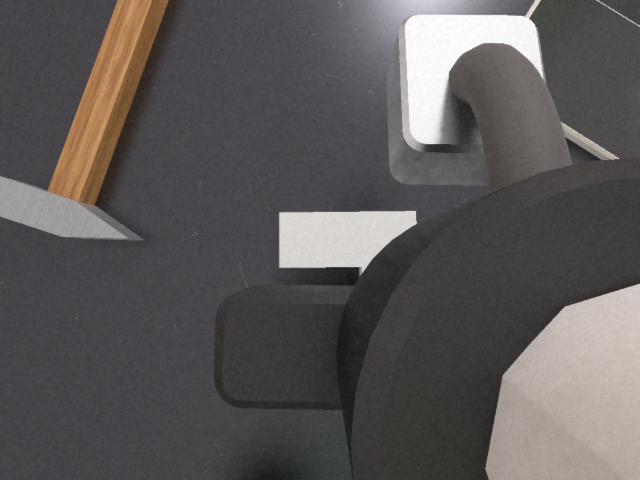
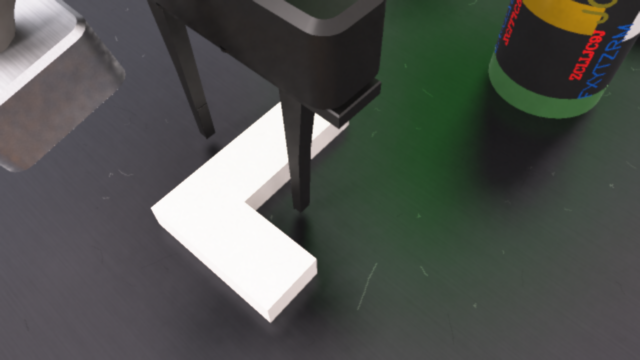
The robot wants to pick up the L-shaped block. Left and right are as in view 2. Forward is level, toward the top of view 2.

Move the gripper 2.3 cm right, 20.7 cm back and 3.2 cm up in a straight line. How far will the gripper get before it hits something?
About 2.4 cm
